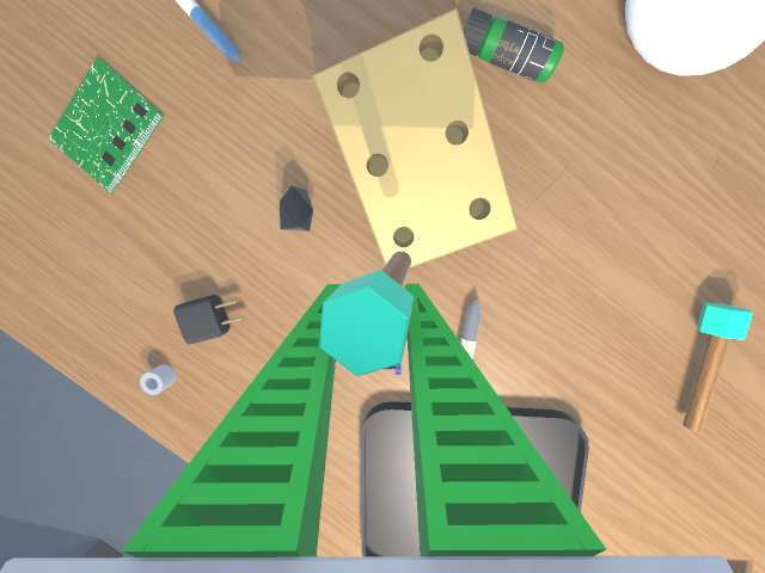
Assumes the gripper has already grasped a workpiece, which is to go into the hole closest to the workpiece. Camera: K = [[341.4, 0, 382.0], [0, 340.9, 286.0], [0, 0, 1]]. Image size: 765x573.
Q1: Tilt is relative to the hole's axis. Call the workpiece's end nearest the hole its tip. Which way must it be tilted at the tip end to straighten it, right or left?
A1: left
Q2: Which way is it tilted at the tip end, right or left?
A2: right
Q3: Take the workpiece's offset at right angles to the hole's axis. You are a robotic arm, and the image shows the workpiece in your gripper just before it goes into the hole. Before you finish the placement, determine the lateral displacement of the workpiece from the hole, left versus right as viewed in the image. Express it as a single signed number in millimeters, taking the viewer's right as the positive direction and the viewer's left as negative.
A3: -1.4 mm
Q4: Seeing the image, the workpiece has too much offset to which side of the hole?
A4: The left
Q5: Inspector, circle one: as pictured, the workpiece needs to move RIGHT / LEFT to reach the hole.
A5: Right
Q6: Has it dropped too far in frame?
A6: Yes
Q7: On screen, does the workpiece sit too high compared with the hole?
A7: No
